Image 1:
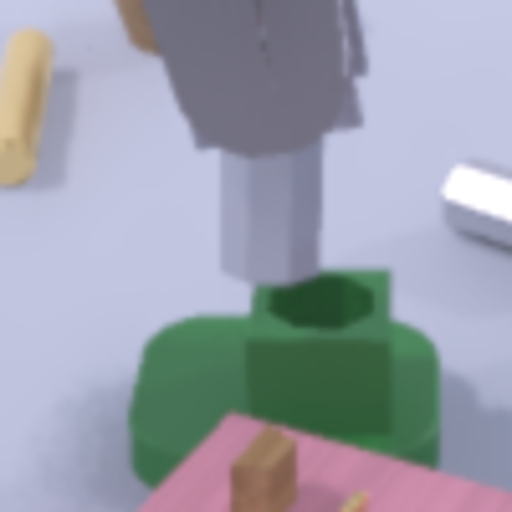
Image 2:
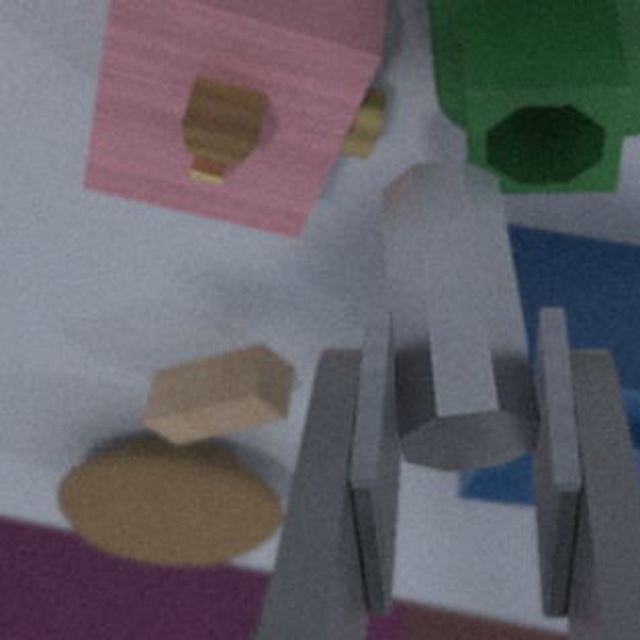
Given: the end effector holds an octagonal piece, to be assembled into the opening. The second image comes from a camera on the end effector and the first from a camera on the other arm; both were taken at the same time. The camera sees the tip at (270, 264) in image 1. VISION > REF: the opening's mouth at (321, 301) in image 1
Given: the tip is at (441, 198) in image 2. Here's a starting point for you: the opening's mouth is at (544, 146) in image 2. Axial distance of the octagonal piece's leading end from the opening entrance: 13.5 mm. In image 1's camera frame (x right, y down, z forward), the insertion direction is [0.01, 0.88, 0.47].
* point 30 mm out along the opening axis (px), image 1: (320, 115)
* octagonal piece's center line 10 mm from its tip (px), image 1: (271, 196)
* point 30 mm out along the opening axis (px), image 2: (561, 348)
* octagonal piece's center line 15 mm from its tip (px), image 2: (454, 308)
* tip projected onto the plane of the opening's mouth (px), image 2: (442, 115)
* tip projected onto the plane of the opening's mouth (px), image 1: (271, 348)

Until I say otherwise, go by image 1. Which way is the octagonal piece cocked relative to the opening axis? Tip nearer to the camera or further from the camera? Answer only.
nearer

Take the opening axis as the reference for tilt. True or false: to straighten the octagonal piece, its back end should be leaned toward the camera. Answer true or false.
true

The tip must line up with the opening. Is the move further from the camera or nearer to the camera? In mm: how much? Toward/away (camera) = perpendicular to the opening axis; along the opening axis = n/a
12.9 mm further

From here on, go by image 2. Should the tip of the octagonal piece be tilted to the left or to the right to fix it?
The tip should be tilted to the right.
